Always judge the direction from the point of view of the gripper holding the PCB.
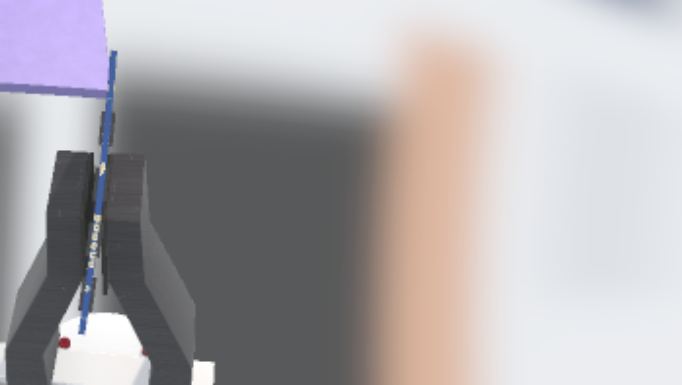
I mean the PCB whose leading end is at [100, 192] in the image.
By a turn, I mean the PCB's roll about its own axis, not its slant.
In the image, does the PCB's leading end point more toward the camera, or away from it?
Toward

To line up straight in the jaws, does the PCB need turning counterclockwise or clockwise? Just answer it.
Clockwise

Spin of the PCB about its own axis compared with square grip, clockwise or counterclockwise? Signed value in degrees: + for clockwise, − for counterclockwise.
-3.7
